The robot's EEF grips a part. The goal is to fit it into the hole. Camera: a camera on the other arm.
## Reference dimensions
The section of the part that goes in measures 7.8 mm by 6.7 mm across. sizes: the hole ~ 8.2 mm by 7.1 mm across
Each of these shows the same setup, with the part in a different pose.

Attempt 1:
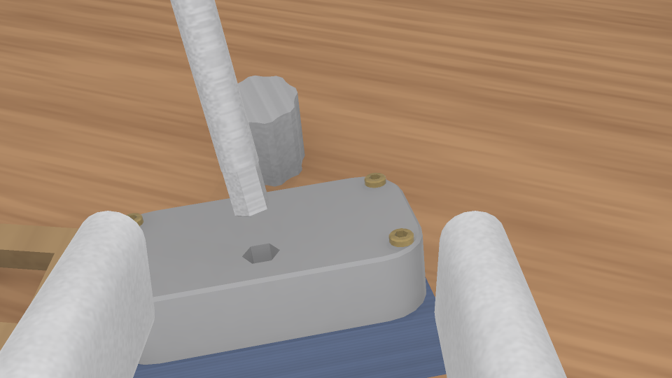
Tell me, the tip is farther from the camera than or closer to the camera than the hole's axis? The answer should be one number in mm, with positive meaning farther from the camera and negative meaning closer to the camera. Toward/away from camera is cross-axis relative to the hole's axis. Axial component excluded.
-2.2
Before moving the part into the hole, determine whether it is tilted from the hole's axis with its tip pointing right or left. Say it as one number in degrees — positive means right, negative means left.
+5.1
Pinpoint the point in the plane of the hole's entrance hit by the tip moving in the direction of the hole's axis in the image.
(261, 258)

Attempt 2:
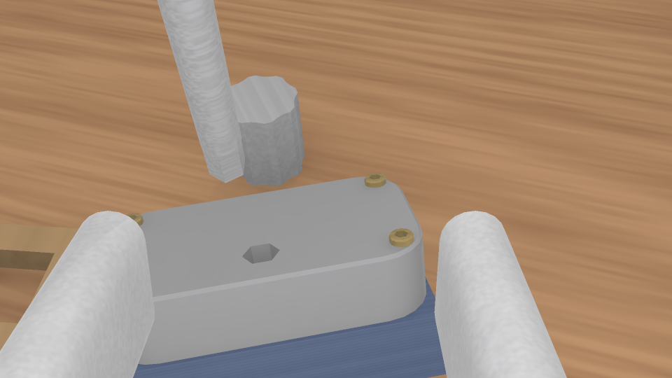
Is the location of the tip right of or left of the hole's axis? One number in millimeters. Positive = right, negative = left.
-3.4
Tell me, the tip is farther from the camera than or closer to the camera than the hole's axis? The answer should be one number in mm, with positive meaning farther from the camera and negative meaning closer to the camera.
-0.1
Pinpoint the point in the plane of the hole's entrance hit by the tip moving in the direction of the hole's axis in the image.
(245, 256)

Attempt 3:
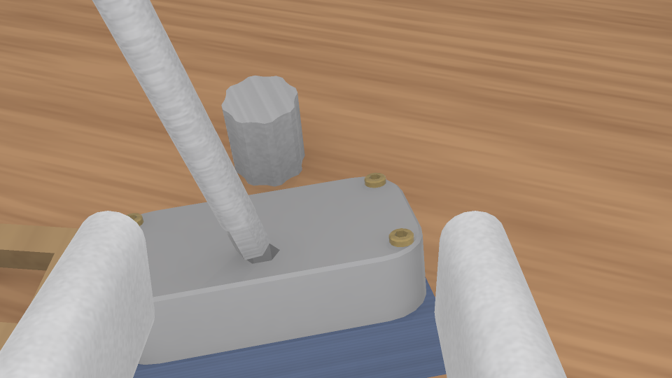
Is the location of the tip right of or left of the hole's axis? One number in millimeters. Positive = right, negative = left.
-1.2
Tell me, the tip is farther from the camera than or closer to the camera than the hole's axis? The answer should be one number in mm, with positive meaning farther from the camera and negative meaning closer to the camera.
+0.9
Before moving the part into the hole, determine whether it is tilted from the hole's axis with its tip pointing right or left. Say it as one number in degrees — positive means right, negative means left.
+11.9
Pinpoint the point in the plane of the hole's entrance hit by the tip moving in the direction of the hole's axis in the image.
(255, 252)

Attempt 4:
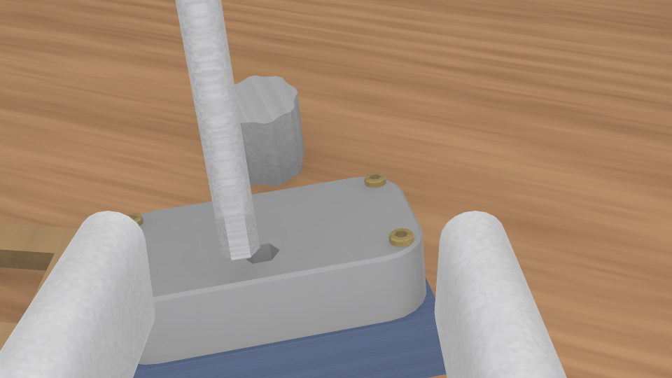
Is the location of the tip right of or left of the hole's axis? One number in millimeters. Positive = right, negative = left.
-4.0
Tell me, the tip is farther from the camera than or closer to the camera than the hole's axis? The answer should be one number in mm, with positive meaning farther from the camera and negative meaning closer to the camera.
-6.2
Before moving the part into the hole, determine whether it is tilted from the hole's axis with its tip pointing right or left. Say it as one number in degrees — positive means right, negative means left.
-1.4
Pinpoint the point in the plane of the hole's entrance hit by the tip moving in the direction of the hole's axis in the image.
(245, 272)

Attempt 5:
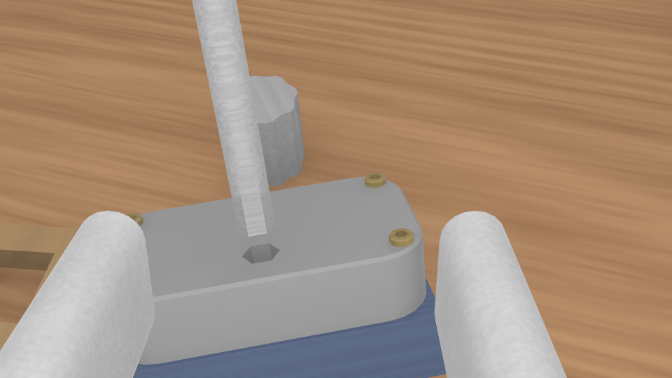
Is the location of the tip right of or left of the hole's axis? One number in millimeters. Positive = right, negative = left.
+0.2
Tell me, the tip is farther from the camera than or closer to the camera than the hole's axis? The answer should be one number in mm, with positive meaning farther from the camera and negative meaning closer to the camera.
0.0
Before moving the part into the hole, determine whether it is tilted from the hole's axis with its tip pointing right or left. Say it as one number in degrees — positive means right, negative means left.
+0.2
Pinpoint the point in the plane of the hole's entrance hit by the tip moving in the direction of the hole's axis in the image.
(261, 253)

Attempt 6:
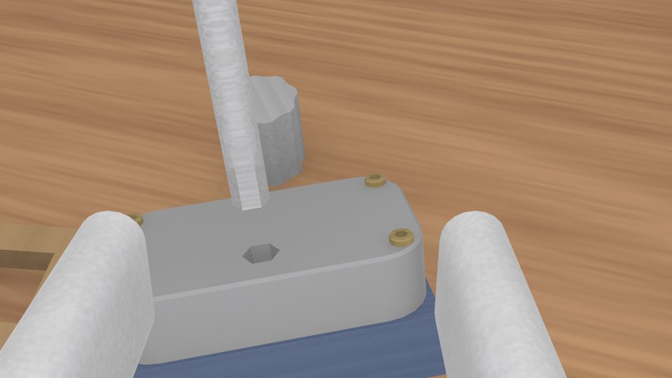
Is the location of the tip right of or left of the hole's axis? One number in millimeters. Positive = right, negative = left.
0.0
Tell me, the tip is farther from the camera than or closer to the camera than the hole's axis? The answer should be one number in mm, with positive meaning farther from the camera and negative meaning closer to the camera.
0.0
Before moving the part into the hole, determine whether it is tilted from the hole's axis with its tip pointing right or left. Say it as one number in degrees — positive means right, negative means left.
0.0
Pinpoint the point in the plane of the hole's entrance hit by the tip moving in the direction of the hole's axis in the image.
(260, 253)

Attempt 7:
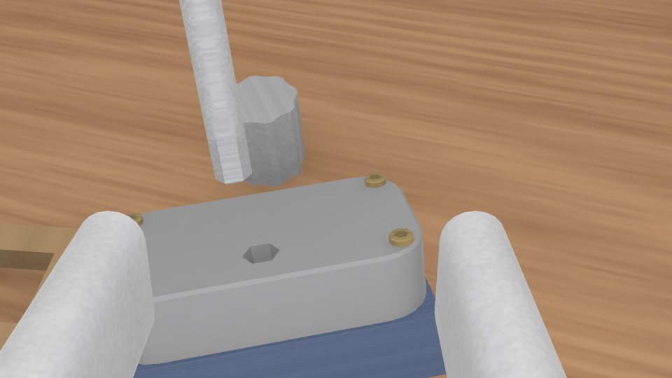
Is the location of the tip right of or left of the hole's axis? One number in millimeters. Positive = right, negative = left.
-2.6
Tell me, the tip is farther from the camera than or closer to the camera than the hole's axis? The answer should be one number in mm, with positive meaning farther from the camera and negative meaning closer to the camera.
+5.4
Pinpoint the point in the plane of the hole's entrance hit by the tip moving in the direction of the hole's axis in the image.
(246, 243)

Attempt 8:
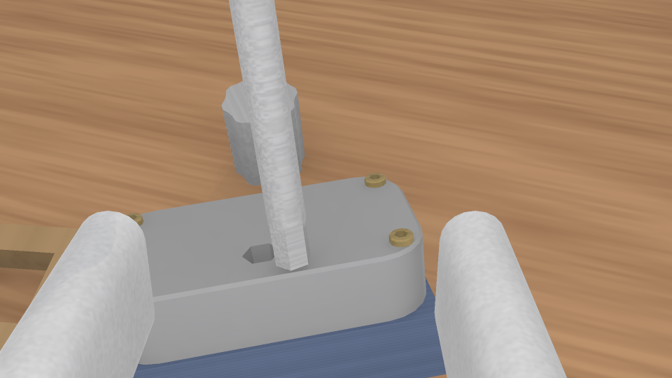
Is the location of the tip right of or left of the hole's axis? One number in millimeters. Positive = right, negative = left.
+6.4
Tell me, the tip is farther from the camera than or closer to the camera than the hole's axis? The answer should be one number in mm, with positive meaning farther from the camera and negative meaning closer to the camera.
-5.9
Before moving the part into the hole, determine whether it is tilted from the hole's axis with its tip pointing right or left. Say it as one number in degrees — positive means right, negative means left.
0.0
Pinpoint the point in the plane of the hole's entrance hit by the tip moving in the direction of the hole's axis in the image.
(293, 262)
